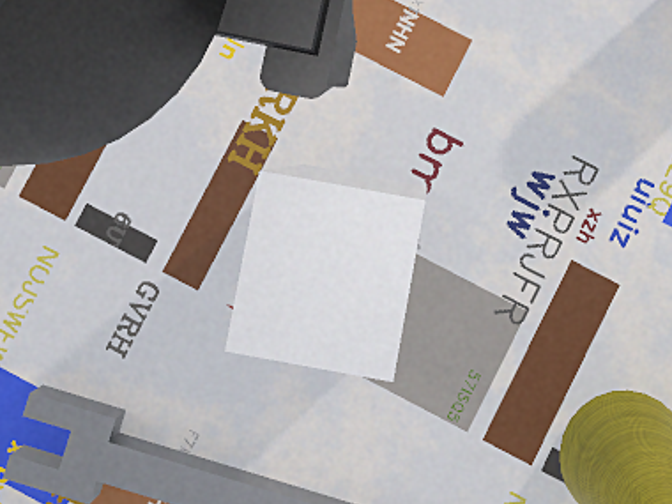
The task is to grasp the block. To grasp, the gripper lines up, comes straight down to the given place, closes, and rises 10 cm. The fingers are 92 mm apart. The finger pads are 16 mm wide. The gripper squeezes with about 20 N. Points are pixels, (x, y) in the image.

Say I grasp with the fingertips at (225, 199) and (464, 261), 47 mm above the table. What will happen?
It's held firmly, and lifts cleanly.
